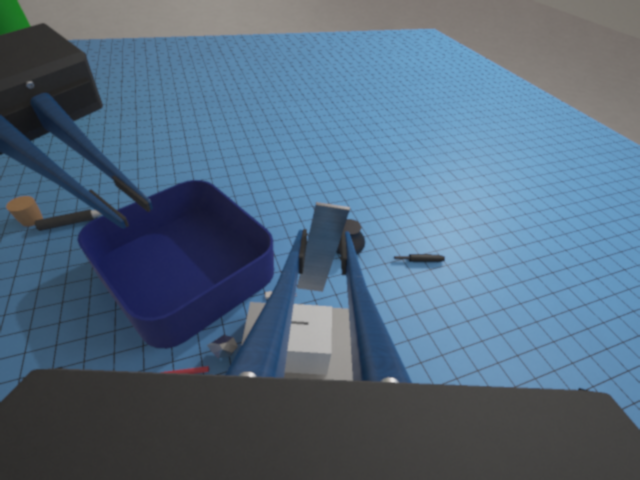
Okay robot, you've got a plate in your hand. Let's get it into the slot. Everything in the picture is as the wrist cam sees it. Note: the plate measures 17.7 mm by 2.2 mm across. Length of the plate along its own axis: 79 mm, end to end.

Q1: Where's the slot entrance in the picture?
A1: [296, 322]
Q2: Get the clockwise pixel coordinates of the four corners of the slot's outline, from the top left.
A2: [284, 320], [308, 322], [308, 325], [284, 323]
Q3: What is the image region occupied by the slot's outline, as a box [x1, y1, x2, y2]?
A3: [284, 320, 308, 325]
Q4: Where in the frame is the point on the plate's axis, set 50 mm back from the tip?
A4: [323, 241]
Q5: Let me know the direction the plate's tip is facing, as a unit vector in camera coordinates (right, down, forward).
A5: [-0.17, 0.64, 0.75]
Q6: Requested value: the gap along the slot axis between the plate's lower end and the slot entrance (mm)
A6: 40.9 mm
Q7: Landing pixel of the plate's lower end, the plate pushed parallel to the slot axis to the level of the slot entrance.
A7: [307, 321]
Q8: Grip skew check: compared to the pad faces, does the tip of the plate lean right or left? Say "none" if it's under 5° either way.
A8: left
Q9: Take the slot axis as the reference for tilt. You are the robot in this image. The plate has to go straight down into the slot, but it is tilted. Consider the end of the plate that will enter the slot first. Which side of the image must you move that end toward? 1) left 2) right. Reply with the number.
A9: 2
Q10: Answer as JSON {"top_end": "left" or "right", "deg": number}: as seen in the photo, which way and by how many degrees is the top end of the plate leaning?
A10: {"top_end": "right", "deg": 6}
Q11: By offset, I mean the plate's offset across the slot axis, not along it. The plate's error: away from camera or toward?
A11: Away from the camera.
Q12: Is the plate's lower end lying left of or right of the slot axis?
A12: right
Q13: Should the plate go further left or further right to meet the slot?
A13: left
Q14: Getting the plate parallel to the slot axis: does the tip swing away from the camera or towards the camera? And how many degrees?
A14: towards, 3°
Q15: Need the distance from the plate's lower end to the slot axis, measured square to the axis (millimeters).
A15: 8.1 mm
